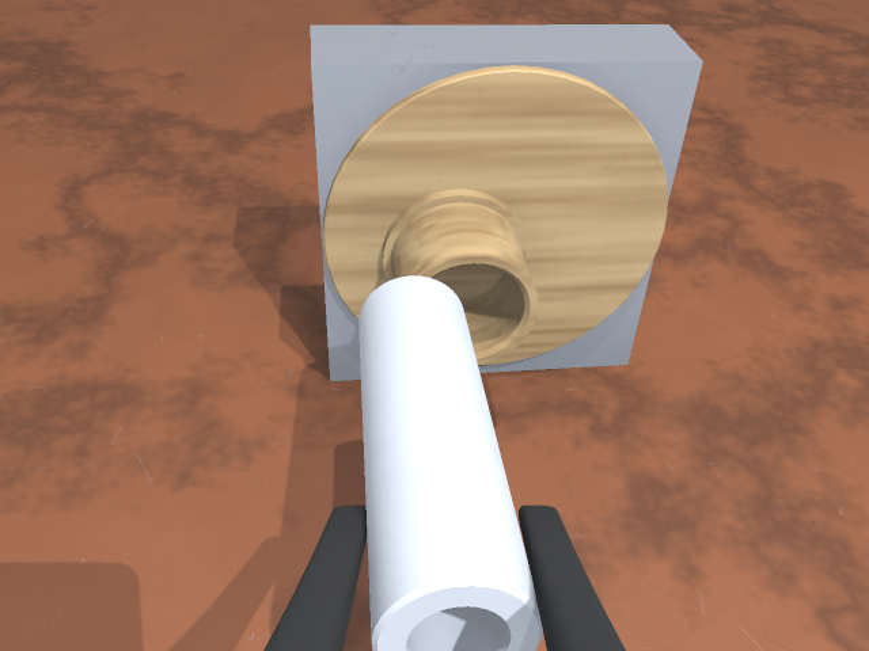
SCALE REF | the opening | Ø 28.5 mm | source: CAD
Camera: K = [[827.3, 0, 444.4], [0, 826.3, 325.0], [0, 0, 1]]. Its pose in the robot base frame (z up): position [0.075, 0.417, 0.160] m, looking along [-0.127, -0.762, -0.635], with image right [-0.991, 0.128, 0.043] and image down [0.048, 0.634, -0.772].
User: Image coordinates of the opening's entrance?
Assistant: (468, 314)
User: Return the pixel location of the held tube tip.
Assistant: (412, 322)
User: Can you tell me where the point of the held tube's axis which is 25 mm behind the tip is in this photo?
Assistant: (421, 384)
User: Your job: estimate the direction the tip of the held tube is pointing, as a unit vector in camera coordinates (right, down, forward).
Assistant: [-0.11, -0.52, 0.85]
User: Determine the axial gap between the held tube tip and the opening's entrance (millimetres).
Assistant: 7
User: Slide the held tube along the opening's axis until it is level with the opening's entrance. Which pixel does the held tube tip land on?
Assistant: (409, 305)
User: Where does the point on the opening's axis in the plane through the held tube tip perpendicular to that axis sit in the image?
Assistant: (473, 331)
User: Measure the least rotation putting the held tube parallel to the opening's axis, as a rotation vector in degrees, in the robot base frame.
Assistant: [-8, 0, 1]
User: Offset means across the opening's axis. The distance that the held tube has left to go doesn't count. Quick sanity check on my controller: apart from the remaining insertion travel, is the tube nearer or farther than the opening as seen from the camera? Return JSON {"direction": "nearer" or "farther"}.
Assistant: {"direction": "nearer"}
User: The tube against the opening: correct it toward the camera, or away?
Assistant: away
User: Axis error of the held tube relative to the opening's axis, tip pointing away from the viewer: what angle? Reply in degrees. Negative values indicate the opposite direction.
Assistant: 8
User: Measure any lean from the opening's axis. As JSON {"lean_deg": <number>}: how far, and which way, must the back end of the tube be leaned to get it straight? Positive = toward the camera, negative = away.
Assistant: {"lean_deg": -8}
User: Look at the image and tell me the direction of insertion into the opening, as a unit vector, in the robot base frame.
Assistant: [0.00, -1.00, 0.00]
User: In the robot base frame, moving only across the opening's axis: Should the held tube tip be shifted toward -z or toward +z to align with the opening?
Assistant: -z
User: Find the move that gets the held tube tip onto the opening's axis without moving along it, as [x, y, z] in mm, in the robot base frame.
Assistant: [-14.8, 0.0, -3.7]
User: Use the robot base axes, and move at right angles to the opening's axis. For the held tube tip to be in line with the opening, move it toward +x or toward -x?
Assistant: -x
